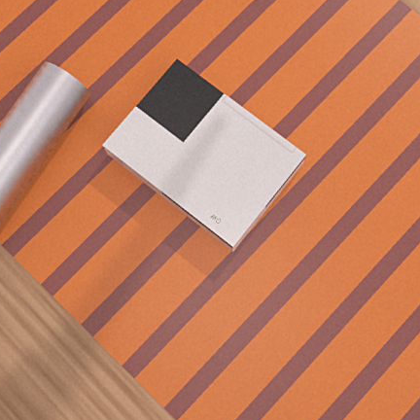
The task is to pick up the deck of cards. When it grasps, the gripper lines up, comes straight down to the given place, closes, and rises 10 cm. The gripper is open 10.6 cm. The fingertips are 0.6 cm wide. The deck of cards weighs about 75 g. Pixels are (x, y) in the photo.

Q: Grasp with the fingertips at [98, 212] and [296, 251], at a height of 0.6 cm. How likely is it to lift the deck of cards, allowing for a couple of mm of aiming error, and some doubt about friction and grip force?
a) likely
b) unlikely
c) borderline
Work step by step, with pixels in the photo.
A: Way in: clear.
The fingers overlap it by 1.1 cm from their tips.
They meet a corner or a slope.
That's too steep for friction to hold.
Answer: b
